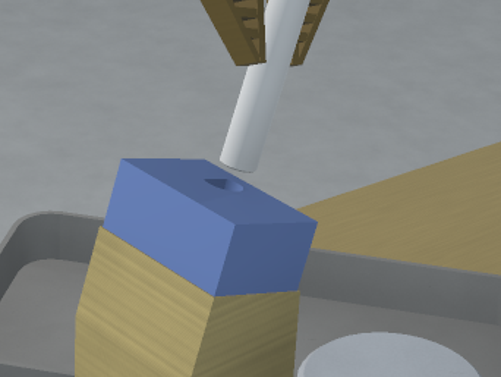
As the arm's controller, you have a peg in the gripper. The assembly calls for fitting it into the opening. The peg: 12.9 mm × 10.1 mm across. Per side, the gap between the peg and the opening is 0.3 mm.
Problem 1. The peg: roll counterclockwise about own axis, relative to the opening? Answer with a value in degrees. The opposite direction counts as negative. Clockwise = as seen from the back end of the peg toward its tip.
0
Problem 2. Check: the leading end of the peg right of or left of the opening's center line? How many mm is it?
right, 2.8 mm
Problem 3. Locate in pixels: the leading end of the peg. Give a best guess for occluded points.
(237, 165)
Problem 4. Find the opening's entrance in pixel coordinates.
(223, 183)
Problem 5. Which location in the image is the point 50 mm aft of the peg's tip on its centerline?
(282, 22)
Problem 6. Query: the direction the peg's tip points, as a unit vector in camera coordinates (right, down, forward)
[-0.27, 0.91, 0.30]
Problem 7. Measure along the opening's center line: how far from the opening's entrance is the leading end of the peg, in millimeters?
6.3 mm
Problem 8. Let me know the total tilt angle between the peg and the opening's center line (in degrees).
2°
